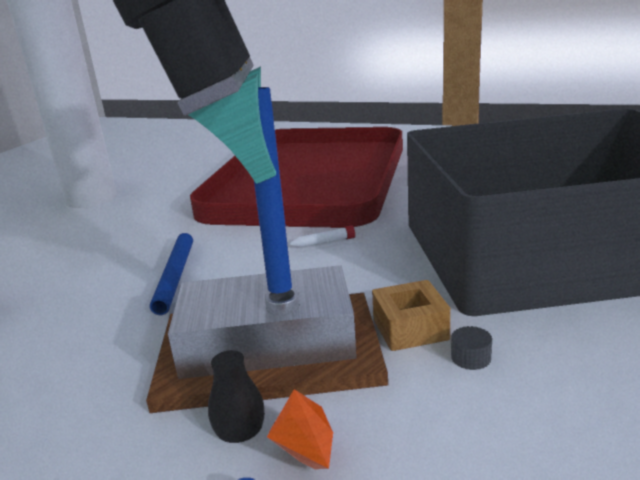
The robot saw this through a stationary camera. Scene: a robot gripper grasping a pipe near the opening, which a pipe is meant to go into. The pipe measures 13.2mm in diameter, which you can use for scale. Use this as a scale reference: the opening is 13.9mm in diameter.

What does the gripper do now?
Swing the pipe's back end 5 deg toward the camera, pivoting on its leading end. Move the pipe 3 mm toward the camera. Then guide it straight in.
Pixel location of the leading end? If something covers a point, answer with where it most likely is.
x=279, y=287
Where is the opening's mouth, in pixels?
x=281, y=294
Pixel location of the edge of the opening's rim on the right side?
x=294, y=293
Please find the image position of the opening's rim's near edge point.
x=282, y=301
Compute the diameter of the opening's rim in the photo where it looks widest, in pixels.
26
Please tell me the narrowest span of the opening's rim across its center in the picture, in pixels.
13
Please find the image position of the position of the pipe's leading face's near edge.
x=280, y=293
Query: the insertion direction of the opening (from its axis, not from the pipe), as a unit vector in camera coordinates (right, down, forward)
[0.08, 0.90, 0.43]
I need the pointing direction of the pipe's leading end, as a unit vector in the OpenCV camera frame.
[0.08, 0.93, 0.35]
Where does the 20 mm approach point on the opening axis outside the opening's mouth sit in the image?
x=277, y=261
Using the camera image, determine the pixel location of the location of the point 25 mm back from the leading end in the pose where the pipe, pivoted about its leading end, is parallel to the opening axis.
x=274, y=246
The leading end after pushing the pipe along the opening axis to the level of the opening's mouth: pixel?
x=280, y=291
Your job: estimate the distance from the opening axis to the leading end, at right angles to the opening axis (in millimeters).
4
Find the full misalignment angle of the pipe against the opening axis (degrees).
5
